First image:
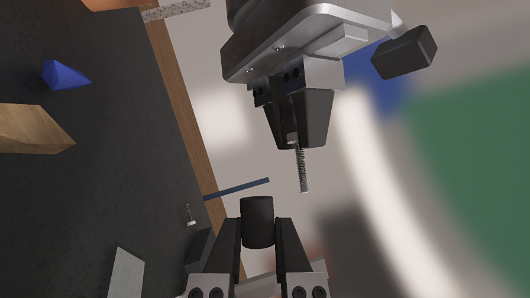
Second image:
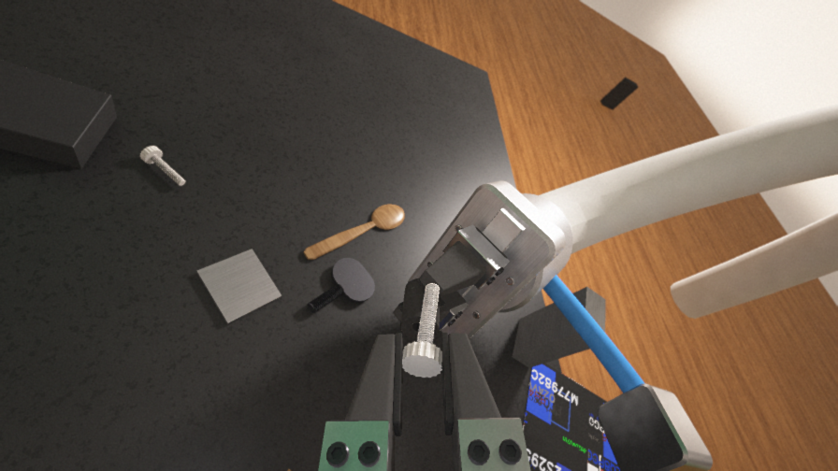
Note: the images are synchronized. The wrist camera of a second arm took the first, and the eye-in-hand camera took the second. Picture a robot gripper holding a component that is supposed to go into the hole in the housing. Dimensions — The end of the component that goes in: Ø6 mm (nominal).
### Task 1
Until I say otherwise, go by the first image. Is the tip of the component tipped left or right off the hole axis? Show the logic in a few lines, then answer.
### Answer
Tip at [304, 192]
20 mm back along its center line: [300, 159]
If it were straight, that would be at [302, 159]
The difference has a component of 1.2 px left
At about 1.65 px/mm, that's 1.2 / 1.65 = 0.7 mm
Its back end leans asin(0.7 / 20) = 2° that way, so its tip points right
=> right

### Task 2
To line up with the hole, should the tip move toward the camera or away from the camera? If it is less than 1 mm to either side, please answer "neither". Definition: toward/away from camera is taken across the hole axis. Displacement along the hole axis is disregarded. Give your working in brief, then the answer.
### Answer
The first image: tip at [304, 192], hole at [256, 197]
The second image: tip at [432, 287], hole at [419, 328]
Let g be the gap along the axis, d the offset away from the first image's camera, and s the offset to the right in the first image
s ≈ 27.8 mm
In the first image it looks 1.3 mm out along the axis: 0.99 g + 0.11 d - 0.01 s = 1.3
In the second image it looks 4.0 mm across the axis (right is positive): -0.86 d + 0.52 s = 4.0
Solving: g = 0.2 mm, d = 12.2 mm
=> toward

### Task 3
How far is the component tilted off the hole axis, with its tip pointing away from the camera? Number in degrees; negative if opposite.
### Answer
-3
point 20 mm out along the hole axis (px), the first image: [254, 161]
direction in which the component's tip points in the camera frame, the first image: [0.09, 0.98, -0.16]
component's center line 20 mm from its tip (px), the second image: [426, 327]
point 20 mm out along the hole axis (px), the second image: [416, 368]
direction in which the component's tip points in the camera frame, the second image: [0.13, -0.64, 0.76]
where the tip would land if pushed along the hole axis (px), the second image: [432, 287]
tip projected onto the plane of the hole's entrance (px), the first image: [304, 192]

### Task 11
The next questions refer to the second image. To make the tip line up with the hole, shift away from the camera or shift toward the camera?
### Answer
away

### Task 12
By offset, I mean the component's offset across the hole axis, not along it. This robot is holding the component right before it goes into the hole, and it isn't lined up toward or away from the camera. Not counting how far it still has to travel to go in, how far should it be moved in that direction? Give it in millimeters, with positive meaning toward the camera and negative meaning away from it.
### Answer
-30.0 mm
